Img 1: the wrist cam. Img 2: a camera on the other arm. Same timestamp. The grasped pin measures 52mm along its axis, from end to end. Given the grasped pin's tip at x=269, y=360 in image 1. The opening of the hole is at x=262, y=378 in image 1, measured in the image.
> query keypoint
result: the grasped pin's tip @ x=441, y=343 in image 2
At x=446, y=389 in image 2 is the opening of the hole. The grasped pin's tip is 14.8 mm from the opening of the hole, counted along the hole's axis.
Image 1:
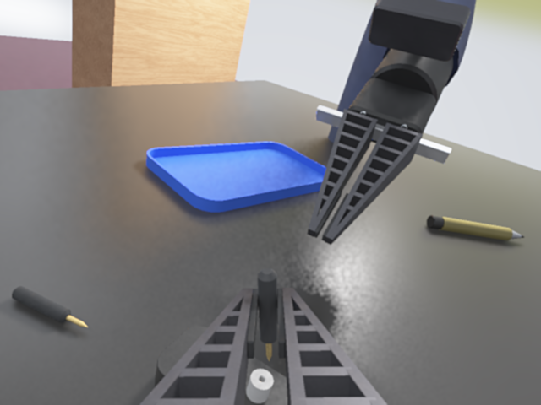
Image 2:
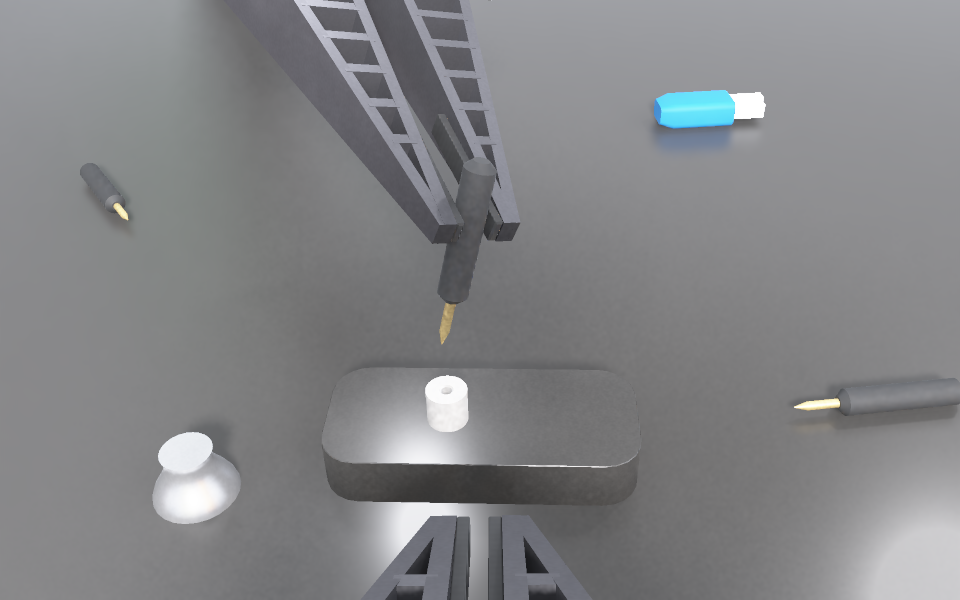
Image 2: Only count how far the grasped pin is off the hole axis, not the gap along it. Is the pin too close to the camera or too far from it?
Too far
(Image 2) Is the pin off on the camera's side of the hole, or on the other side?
the other side
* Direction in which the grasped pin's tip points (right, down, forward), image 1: [0.01, 0.89, 0.45]
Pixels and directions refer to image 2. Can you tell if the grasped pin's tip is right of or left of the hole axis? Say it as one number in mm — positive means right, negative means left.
-1
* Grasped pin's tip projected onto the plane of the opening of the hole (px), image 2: x=444, y=386
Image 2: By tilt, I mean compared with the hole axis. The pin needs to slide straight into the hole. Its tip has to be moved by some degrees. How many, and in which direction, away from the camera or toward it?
5.7 degrees, away from the camera.
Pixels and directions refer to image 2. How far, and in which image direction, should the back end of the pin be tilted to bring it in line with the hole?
13.3° to the left
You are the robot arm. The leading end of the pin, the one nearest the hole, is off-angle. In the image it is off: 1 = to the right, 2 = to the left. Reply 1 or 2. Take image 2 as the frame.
2
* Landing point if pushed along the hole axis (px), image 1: x=262, y=381
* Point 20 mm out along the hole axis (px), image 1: x=271, y=350
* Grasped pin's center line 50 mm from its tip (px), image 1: x=267, y=274
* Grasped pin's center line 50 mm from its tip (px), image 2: x=480, y=166
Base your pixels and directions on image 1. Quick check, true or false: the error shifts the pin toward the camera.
True
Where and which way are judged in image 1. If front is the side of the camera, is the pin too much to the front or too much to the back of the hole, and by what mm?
Too much to the front, 1 mm.
